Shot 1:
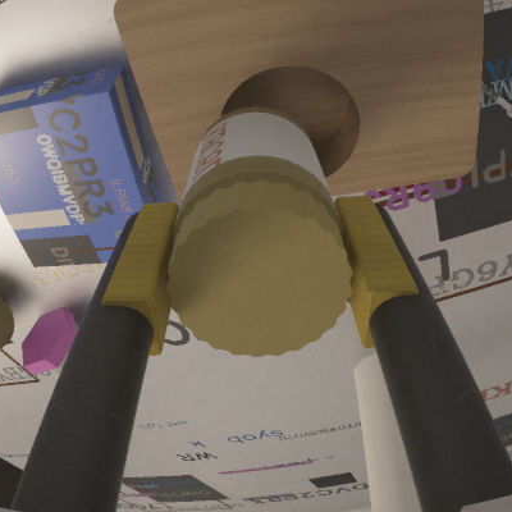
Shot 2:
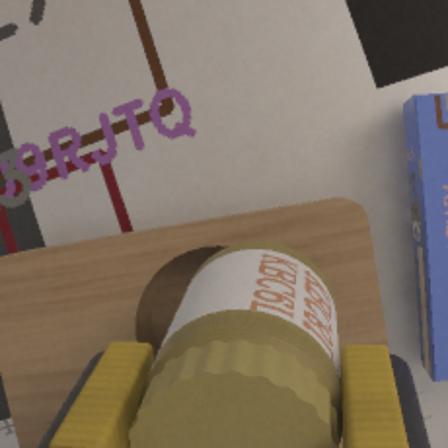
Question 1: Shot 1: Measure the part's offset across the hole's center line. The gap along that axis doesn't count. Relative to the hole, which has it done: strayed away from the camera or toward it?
away
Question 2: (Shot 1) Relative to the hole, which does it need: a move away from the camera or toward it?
toward
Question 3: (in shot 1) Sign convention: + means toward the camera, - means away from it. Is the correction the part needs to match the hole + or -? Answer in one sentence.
The correction is +.
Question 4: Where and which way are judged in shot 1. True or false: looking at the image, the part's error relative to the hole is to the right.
False
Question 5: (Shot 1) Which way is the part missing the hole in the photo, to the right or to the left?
It's missing it to the left.
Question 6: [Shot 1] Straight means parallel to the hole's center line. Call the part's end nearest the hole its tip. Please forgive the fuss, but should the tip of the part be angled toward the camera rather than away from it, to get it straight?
Yes
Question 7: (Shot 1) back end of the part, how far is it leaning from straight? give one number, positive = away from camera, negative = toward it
-13°
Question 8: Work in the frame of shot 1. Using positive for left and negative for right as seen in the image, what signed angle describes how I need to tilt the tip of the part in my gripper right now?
-2°
